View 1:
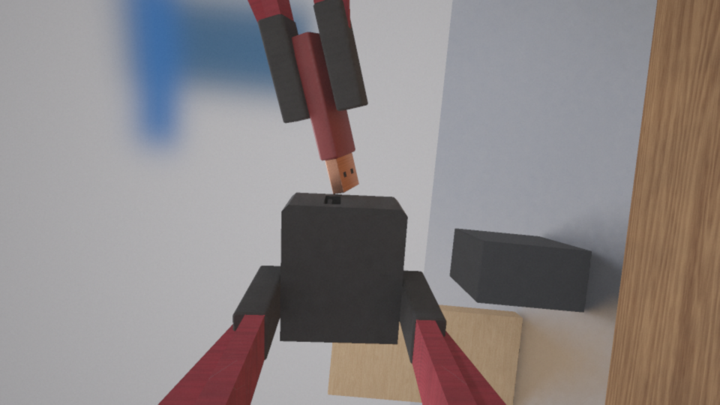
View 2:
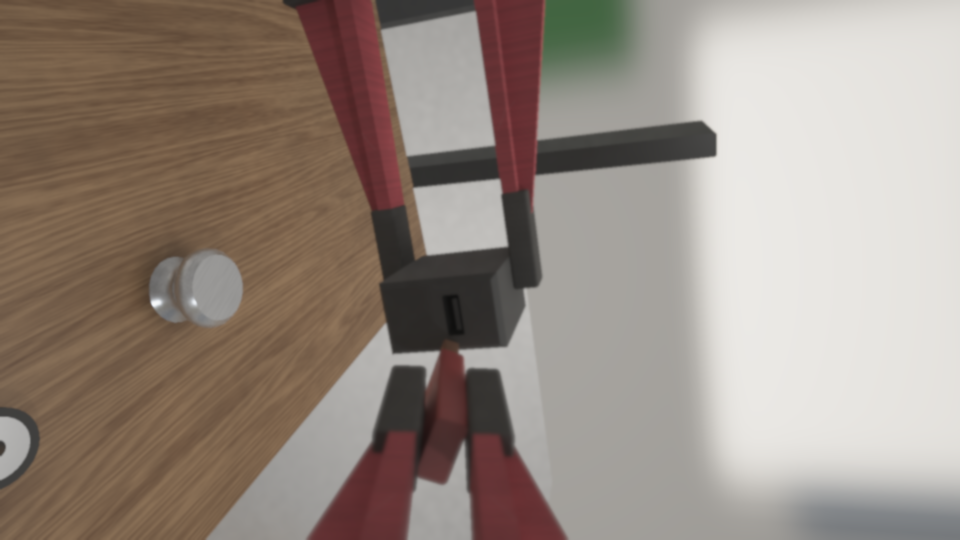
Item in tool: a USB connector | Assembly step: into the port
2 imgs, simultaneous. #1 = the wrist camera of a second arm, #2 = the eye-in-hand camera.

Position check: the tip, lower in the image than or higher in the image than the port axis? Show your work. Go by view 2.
Tip at (445, 359), port at (453, 315)
Gap along the axis ≈ 1.3 mm
Pushed straight in, it lands at (446, 357)
Its miss has a component of 42.7 px toward the bottom of the picture
Scale that way ≈ 3.14 px/mm
Offset = 42.7 / 3.14 = 13.6 mm
Answer: Lower
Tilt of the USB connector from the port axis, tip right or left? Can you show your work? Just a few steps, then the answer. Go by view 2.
Tip at (445, 359)
50 mm back along its center line: (441, 448)
If it were straight, that would be at (378, 452)
The difference has a component of 60.8 px right
At about 4.59 px/mm, that's 60.8 / 4.59 = 13.2 mm
Its tail end leans asin(13.2 / 50) = 15° that way, so its tip points left
Answer: Left
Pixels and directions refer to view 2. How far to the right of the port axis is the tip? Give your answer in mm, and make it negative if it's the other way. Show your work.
Tip at (445, 359), port at (453, 315)
Gap along the axis ≈ 1.3 mm
Pushed straight in, it lands at (446, 357)
Its miss has a component of 7.7 px left
Scale that way ≈ 3.23 px/mm
Offset = 7.7 / 3.23 = 2.4 mm
Answer: -2.4
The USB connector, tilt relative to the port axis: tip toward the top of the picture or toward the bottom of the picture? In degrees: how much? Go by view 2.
Down, 2 deg
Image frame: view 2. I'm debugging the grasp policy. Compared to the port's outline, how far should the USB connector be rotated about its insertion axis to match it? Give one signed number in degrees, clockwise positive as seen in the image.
-29°
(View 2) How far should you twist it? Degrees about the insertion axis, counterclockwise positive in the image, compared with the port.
+29
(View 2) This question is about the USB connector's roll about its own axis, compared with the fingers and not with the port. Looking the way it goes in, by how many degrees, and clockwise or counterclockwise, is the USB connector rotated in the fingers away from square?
It's rotated 17° clockwise away from square.
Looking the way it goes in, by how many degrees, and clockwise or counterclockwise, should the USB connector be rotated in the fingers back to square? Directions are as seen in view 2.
It should be rotated 17° counterclockwise back to square.
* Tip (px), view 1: (346, 189)
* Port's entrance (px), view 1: (332, 199)
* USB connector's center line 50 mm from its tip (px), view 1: (312, 41)
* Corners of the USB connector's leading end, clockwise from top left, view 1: (332, 194), (348, 185), (359, 184), (344, 193)
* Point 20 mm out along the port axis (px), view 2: (433, 339)
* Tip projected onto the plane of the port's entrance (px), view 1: (346, 192)
